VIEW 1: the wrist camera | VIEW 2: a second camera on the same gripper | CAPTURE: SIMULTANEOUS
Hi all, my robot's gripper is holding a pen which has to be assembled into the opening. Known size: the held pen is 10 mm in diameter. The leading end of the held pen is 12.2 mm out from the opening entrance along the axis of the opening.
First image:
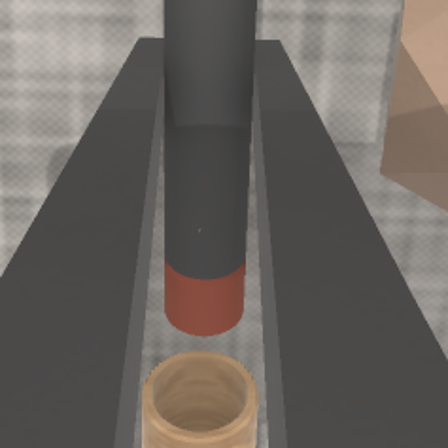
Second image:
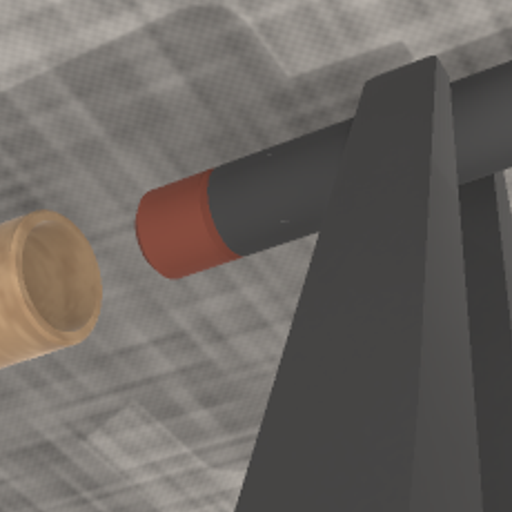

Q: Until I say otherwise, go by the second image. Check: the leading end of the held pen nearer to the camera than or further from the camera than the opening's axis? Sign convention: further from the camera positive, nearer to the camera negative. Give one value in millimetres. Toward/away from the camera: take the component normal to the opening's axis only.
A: 1
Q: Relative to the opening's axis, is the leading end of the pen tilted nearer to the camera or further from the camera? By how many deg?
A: 0 degrees
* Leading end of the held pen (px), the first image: [203, 313]
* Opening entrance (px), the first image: [200, 391]
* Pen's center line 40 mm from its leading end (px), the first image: [209, 27]
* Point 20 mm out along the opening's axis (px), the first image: [202, 270]
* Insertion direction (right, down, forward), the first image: [-0.03, 0.91, 0.42]
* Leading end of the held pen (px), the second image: [157, 237]
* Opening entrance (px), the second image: [60, 275]
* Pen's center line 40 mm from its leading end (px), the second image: [495, 119]
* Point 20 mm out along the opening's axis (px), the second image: [216, 222]
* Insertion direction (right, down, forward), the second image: [-0.90, 0.34, 0.27]
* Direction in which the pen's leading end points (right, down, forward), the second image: [-0.90, 0.34, 0.27]
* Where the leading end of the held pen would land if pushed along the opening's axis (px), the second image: [64, 268]
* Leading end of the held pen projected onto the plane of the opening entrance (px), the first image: [202, 385]
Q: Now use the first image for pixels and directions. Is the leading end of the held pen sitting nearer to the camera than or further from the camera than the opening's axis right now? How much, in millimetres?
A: Further, 1 mm
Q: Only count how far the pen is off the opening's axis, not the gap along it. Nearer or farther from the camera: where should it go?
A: nearer
